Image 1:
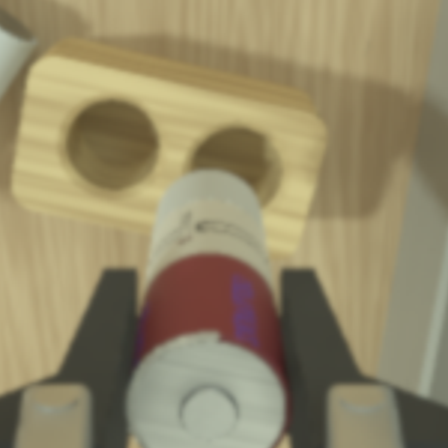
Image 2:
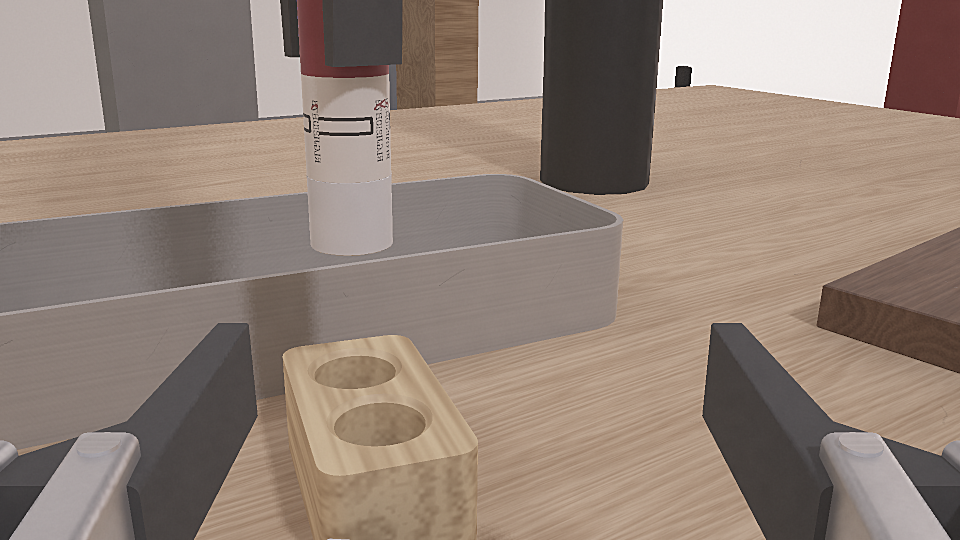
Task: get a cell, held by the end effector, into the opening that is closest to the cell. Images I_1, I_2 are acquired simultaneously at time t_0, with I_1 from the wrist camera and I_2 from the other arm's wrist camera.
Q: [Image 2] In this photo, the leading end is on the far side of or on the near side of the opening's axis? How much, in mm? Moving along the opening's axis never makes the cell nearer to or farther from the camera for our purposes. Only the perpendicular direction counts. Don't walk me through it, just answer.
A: Near side, 7 mm
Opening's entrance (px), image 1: (236, 174)
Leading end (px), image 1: (209, 219)
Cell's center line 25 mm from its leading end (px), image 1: (209, 269)
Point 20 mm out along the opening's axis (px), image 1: (239, 201)
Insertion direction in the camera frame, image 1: [0.00, -0.33, 0.94]
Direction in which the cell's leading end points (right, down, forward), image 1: [0.00, -0.33, 0.94]
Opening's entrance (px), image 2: (355, 367)
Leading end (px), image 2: (352, 244)
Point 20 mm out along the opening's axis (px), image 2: (352, 301)
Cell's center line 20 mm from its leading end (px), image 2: (349, 167)
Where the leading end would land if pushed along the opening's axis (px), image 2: (357, 378)
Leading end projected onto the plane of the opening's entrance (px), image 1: (209, 165)
